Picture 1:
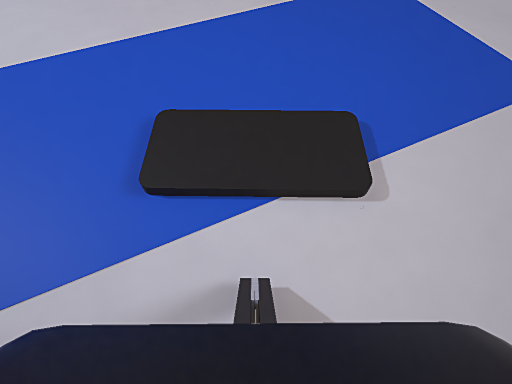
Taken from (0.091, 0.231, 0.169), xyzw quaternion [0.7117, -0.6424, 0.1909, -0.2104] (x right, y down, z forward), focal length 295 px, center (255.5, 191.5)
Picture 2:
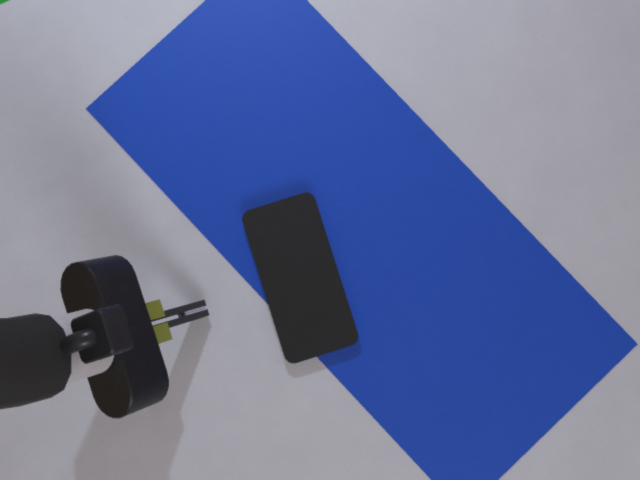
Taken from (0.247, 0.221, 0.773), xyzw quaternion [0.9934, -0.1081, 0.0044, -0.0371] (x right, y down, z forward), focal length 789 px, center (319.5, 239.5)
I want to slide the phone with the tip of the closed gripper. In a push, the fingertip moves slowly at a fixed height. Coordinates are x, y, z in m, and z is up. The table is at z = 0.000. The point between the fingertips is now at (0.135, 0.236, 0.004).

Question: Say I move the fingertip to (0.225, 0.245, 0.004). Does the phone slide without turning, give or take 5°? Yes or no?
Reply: Yes

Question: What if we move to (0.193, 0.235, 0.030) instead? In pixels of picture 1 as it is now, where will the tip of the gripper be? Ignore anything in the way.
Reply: (267, 175)
